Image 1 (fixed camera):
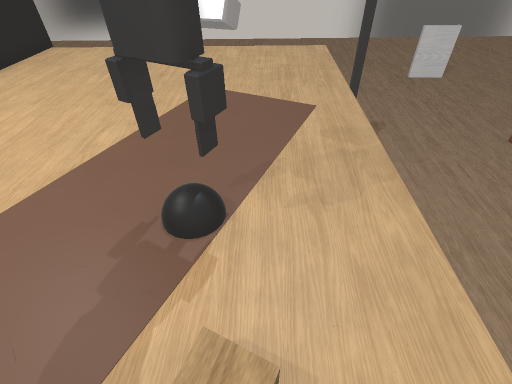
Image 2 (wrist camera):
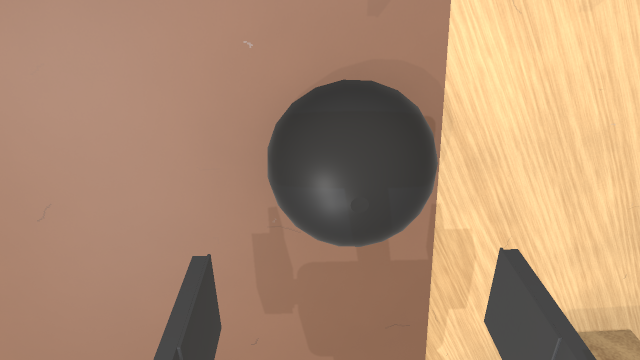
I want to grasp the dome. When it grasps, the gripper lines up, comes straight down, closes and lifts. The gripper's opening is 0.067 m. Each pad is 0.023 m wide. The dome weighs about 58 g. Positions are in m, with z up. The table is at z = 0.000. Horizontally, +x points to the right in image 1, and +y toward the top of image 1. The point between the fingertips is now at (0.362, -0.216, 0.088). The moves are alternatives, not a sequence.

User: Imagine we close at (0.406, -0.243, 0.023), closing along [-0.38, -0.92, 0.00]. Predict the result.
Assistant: The fingers miss it, and close on air.

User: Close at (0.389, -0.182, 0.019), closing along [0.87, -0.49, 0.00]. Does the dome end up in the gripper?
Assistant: No

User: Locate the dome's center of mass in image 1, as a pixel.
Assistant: (192, 205)

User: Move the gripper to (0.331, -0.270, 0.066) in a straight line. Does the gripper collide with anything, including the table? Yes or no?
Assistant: No

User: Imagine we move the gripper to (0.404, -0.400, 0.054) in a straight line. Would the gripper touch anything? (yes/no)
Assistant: no
